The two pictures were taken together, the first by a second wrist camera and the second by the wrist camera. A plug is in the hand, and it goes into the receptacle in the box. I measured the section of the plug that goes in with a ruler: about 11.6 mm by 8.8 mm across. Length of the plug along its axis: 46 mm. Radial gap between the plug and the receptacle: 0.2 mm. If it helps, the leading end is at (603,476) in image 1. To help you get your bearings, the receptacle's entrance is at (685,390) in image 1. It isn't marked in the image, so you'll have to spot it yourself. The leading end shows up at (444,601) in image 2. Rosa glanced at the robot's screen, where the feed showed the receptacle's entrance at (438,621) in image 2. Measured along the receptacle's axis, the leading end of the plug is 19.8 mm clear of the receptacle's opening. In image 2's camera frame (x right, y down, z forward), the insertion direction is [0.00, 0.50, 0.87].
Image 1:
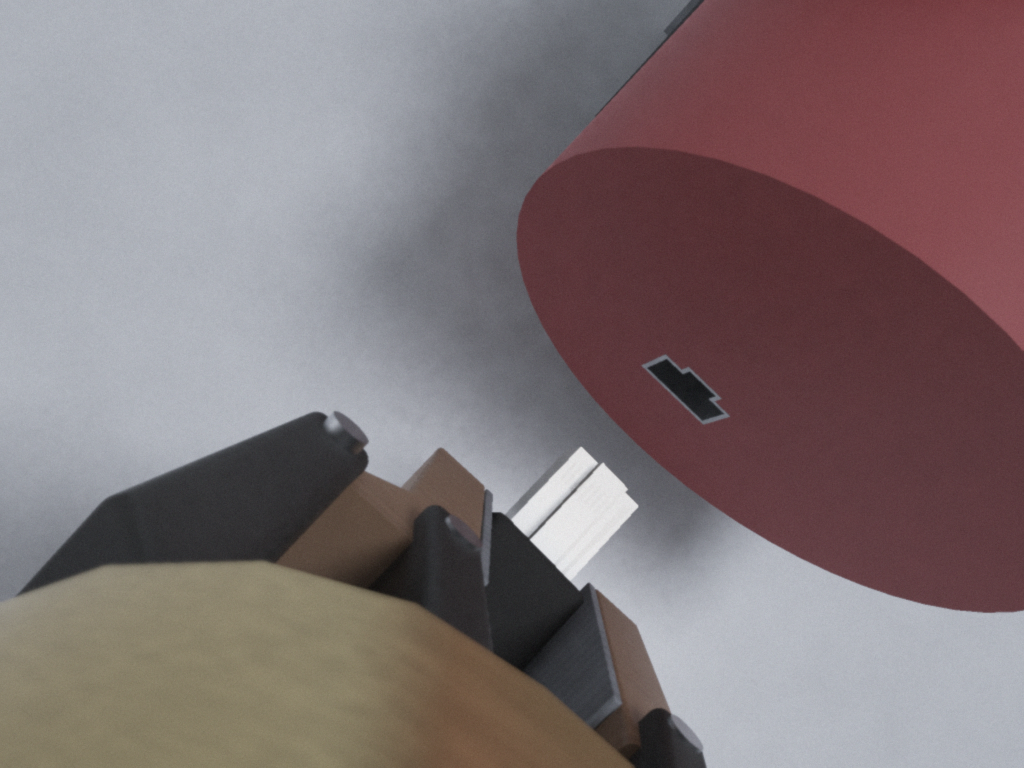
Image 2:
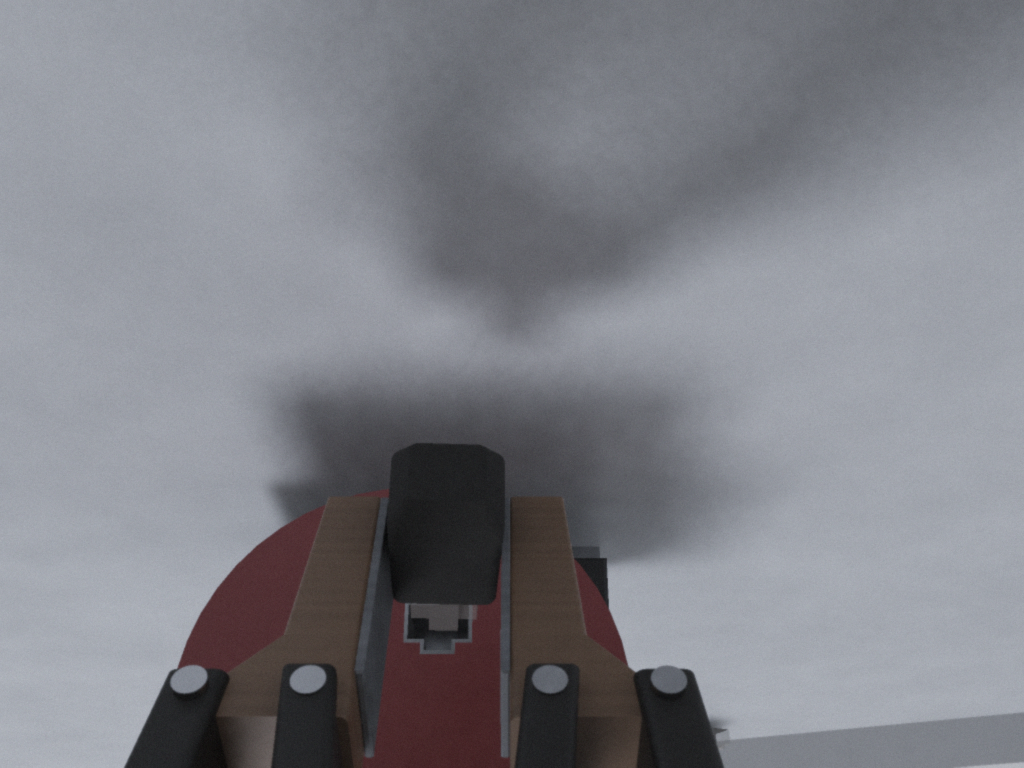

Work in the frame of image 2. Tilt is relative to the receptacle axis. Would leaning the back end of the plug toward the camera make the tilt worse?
No
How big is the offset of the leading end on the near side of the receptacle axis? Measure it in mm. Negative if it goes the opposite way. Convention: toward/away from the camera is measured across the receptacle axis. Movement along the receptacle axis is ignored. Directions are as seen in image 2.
+3.0
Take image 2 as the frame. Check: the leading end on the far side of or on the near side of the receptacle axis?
Near side
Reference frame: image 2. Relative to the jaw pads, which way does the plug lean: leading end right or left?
Left
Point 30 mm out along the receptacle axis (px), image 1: (565,542)
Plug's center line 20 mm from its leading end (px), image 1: (506,579)
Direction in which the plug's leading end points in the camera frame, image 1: [0.68, -0.69, 0.25]
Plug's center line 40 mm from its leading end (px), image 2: (447,492)
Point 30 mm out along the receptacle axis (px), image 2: (428,567)
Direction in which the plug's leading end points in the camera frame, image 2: [-0.06, 0.57, 0.82]
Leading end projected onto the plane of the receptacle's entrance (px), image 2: (449,634)
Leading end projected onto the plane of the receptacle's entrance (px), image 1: (682,376)
